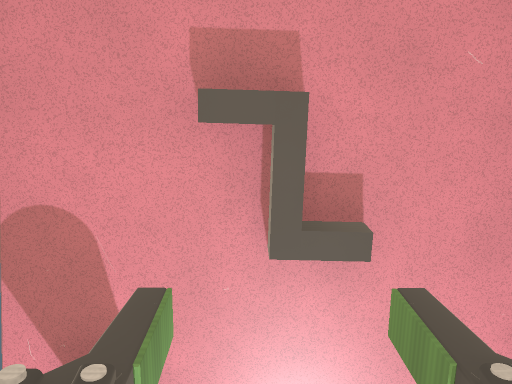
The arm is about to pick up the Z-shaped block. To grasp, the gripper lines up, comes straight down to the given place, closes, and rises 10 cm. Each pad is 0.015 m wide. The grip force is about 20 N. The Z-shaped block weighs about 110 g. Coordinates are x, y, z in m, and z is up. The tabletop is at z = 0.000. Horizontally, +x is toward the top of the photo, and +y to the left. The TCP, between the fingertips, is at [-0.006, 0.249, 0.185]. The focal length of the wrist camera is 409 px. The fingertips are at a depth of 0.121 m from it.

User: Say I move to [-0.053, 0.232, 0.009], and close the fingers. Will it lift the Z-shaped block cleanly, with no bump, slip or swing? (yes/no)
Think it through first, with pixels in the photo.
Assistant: Open fingertips: [242, 252] and [328, 252]
Their height above the table: 0.009 m
Way in: a finger hits the Z-shaped block at [332, 260].
Answer: no
